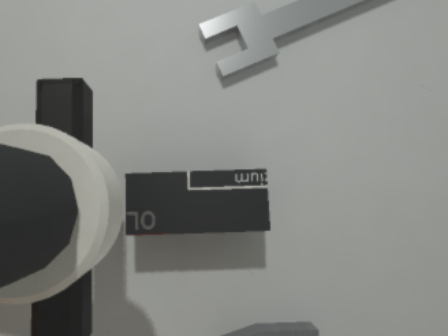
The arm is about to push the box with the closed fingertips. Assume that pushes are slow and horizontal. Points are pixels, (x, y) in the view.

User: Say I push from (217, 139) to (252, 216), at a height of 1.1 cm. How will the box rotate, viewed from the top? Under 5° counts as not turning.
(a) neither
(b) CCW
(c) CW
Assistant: c

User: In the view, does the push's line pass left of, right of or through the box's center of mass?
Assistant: Right of it

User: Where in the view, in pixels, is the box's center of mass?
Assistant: (195, 201)
